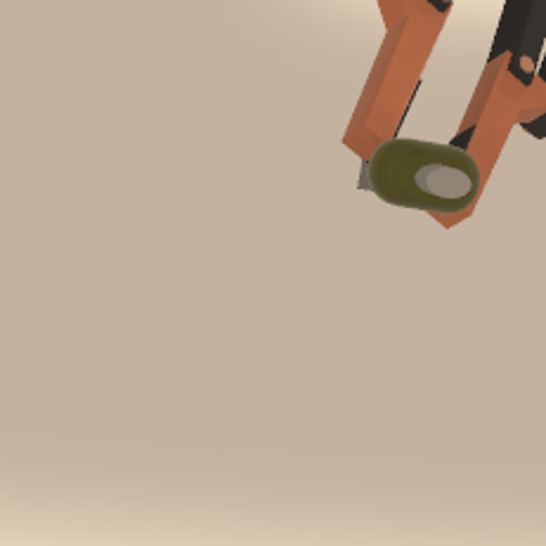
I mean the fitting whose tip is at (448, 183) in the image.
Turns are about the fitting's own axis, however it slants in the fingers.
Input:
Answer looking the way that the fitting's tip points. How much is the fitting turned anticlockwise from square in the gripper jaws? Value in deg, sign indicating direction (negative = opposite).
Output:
-29
